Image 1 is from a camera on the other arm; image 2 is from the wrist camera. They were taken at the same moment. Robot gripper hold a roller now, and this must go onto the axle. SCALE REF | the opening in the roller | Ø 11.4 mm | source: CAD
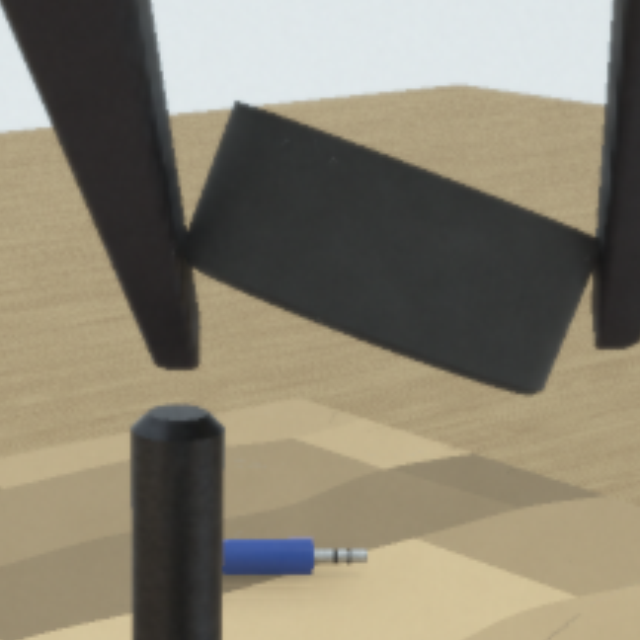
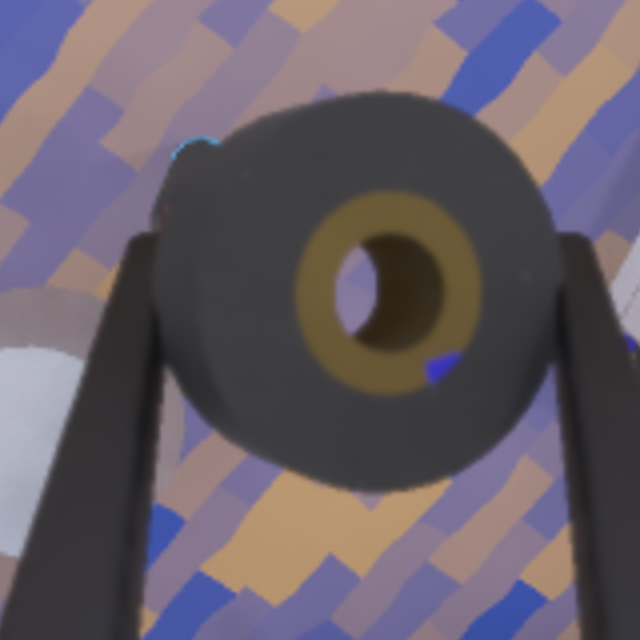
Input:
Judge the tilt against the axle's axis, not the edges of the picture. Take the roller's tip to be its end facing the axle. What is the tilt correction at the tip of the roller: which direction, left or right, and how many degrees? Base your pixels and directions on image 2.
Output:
Right, 19°
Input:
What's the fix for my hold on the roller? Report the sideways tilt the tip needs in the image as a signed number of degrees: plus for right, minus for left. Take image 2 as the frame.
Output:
19°
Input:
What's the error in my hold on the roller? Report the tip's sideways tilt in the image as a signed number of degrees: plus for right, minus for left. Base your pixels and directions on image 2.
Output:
-19°
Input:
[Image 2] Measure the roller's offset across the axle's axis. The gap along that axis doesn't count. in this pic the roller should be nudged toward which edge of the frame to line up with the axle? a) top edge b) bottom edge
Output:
b
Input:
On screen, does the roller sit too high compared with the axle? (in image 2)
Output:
Yes
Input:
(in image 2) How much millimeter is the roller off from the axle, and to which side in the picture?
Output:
17.3 mm to the right
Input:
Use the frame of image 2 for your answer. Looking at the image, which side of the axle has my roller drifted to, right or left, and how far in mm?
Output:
Right, 17.3 mm
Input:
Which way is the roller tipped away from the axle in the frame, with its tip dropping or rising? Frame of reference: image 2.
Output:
dropping
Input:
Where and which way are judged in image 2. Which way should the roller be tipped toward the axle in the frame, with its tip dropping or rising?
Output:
rising
